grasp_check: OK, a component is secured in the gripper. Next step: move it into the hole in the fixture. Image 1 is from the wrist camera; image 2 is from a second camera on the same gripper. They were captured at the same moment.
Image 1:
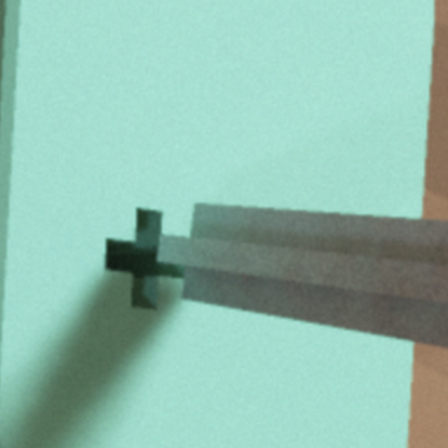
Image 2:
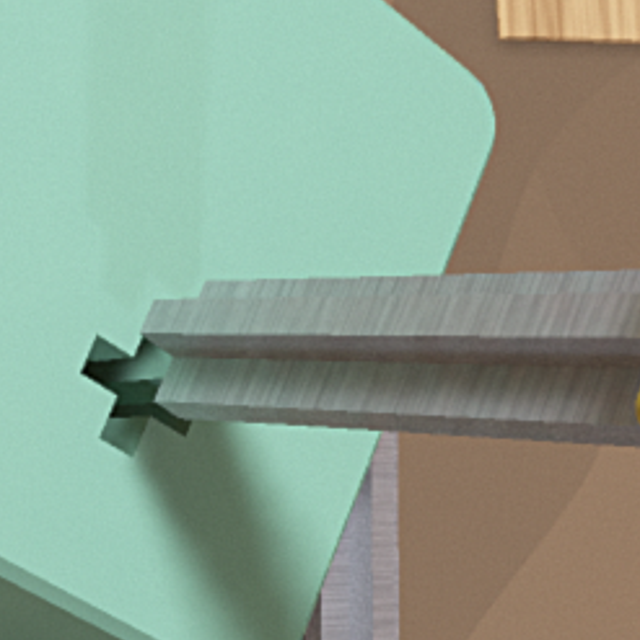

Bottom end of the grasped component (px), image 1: (195, 252)
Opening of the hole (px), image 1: (146, 258)
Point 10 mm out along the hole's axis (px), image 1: (187, 254)
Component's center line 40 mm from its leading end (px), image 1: (390, 277)
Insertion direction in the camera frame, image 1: [-0.50, -0.05, 0.86]
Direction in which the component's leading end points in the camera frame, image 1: [-0.48, -0.19, 0.86]
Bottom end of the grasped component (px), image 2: (187, 349)
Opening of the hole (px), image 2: (141, 386)
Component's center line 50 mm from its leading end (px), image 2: (606, 357)
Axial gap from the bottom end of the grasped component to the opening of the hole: 7.2 mm
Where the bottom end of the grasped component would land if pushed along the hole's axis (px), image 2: (147, 353)
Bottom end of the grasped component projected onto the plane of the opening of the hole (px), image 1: (166, 255)
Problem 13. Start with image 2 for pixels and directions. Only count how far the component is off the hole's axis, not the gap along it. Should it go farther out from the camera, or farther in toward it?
Farther in toward the camera, 1.1 mm.
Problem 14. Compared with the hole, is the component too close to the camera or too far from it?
Too far
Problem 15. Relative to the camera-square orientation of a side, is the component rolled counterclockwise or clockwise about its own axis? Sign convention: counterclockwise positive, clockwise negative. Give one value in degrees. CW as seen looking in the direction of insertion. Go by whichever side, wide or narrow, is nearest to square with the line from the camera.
-28
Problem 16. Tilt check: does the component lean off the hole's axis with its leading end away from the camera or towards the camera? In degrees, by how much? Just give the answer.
Towards, 6°
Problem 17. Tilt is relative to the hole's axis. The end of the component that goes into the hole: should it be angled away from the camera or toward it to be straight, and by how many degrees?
Away from the camera, 6°
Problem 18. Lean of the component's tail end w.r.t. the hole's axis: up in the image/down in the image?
Down
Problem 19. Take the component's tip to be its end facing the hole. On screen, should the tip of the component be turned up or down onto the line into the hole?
down
